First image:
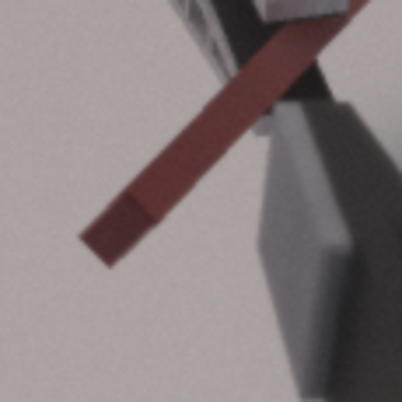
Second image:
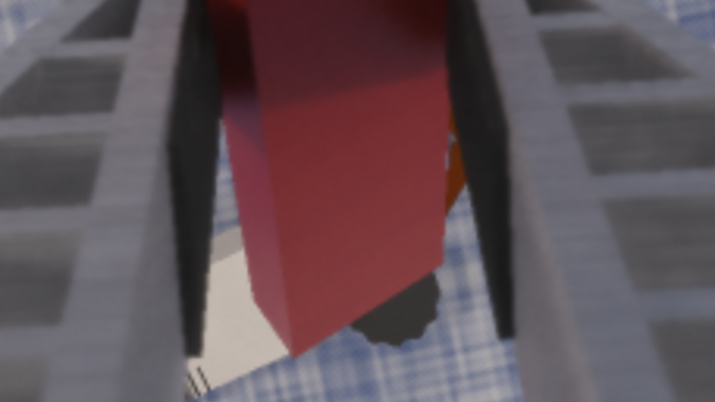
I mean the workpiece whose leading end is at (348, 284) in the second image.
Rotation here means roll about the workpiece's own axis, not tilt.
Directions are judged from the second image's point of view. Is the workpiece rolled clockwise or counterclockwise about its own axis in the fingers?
counterclockwise
